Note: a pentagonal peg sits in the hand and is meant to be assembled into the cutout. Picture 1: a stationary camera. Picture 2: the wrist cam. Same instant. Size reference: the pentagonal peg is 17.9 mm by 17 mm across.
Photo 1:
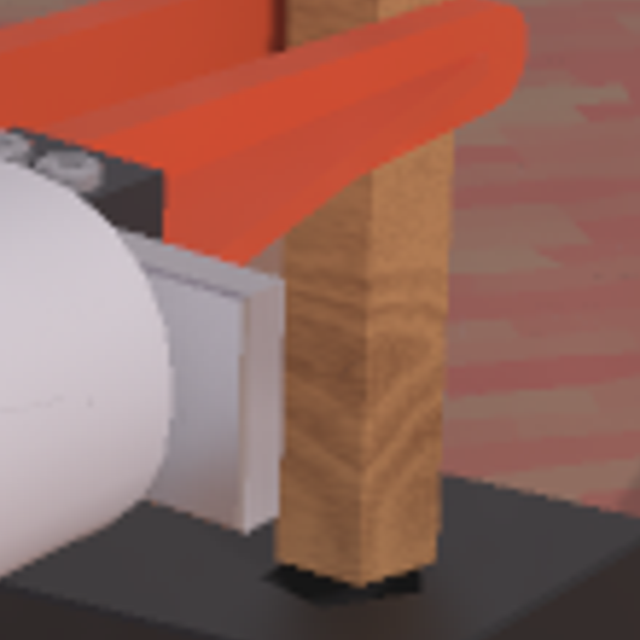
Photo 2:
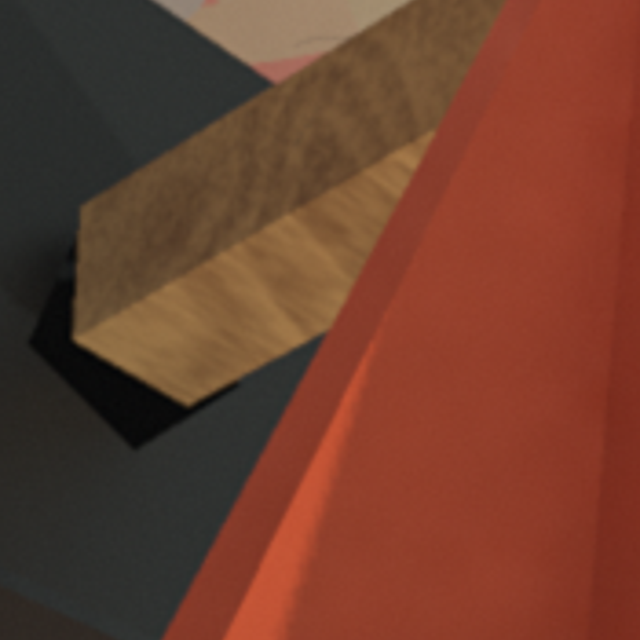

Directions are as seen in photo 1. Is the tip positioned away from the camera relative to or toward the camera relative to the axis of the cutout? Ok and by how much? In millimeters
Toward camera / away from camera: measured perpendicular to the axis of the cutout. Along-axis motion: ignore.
Away, 2.3 mm

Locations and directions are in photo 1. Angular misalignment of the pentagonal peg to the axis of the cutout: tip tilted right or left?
Left

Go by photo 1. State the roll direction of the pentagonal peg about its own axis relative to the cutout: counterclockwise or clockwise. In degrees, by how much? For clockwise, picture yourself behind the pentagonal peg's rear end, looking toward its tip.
Counterclockwise, 20.5°

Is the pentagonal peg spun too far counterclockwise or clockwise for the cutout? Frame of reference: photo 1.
Counterclockwise

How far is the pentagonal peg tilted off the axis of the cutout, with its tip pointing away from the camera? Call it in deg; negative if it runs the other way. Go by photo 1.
2.8

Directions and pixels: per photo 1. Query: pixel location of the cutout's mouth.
(348, 574)

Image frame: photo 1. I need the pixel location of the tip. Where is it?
(354, 549)

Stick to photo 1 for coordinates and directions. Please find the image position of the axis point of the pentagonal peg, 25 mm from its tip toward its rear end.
(361, 345)

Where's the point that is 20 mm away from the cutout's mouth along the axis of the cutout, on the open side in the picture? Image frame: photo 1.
(340, 409)

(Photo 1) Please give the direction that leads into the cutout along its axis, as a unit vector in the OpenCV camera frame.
[-0.05, 0.91, 0.41]

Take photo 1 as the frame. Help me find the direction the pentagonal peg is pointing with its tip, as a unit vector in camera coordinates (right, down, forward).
[-0.12, 0.89, 0.43]

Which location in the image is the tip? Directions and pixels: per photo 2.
(159, 291)

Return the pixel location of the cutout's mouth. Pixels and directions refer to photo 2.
(140, 330)

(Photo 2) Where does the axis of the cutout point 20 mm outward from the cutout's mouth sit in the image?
(299, 218)

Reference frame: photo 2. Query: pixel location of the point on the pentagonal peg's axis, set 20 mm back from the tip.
(334, 189)

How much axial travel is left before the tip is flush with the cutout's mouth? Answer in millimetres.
2.1 mm

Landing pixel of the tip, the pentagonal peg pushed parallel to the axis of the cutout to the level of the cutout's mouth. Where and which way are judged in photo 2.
(143, 302)

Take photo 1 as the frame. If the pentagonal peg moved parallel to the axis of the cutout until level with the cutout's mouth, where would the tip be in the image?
(355, 566)

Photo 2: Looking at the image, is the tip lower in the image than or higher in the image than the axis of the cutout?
Higher
